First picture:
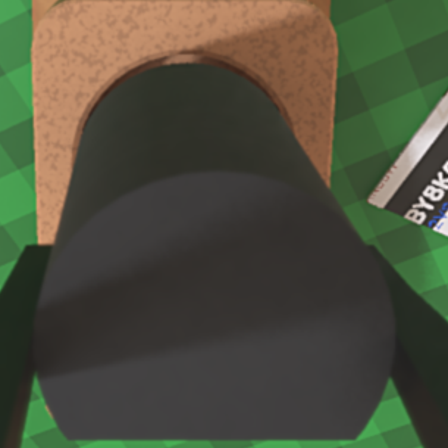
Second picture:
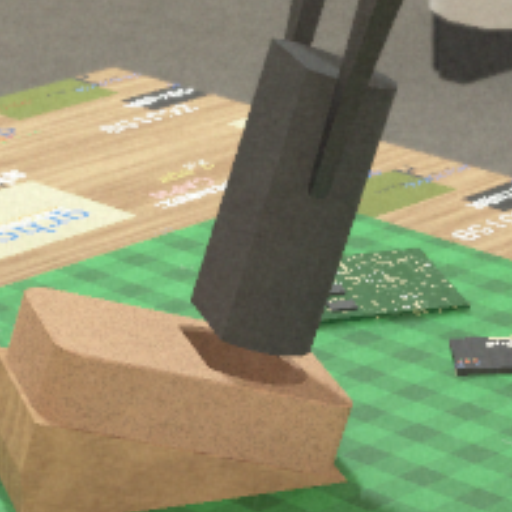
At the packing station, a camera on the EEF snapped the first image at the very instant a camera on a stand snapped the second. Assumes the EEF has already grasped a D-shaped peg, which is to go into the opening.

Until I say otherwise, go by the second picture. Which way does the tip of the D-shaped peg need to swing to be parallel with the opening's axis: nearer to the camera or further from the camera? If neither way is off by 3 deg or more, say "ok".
ok
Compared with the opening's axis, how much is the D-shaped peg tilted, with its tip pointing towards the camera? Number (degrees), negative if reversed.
0
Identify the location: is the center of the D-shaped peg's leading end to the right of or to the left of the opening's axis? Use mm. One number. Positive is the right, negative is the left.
0.0
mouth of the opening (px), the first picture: (184, 164)
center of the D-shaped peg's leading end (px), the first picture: (185, 174)
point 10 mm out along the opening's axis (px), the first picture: (187, 178)
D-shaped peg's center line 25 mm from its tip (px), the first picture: (192, 217)
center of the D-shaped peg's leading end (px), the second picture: (242, 328)
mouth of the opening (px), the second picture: (234, 354)
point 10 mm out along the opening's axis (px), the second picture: (245, 319)
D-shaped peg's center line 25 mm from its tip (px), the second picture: (271, 238)
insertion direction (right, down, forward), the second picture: [-0.30, 0.90, 0.31]
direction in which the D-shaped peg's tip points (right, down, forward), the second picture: [-0.31, 0.90, 0.31]
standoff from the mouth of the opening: 7.5 mm
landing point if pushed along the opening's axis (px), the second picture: (234, 354)
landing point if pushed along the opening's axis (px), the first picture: (183, 163)
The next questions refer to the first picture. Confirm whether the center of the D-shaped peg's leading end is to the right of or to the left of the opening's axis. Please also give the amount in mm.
0.1 mm left
